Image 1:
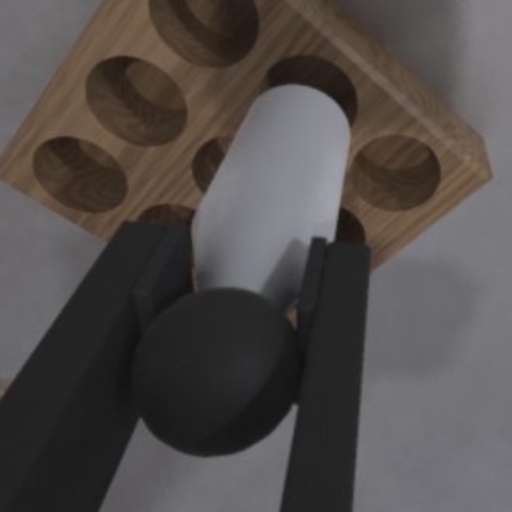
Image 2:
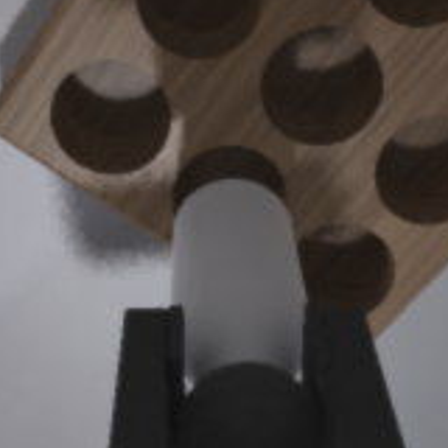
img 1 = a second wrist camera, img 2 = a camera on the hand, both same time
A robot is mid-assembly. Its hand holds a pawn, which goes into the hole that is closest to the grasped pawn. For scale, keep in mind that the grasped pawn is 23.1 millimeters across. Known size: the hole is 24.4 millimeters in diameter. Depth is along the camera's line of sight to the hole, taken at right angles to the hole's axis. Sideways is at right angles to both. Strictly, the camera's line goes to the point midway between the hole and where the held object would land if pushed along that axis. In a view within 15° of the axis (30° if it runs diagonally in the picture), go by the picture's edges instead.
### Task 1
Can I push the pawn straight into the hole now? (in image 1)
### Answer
Yes. It's lined up and straight, so push it straight in.
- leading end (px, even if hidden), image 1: x=298, y=132
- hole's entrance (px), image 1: x=308, y=102
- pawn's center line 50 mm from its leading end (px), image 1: x=246, y=290
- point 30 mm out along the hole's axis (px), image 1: x=287, y=166
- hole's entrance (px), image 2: x=229, y=200
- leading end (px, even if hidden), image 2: x=232, y=232
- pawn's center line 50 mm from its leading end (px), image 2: x=244, y=377
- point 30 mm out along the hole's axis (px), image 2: x=235, y=267
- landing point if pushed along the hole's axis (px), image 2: x=229, y=200
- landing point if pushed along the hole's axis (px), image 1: x=308, y=102
